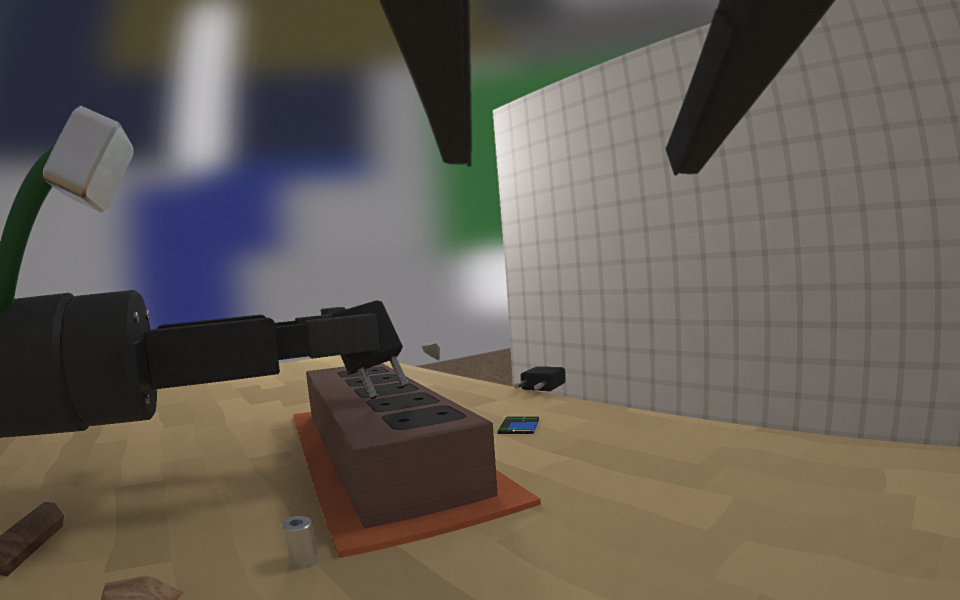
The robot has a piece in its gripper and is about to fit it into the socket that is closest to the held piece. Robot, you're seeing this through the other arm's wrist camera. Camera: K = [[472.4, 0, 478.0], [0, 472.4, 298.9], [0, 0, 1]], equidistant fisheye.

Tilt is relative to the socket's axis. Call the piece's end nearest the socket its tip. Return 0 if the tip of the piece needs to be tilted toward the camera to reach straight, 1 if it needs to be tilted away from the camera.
1

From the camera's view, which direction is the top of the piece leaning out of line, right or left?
Left

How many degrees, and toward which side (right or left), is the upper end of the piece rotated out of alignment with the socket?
19° to the left

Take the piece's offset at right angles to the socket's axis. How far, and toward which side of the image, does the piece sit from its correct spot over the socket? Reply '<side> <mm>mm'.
left 5.8mm

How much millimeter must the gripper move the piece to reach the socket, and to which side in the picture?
5.8 mm to the right
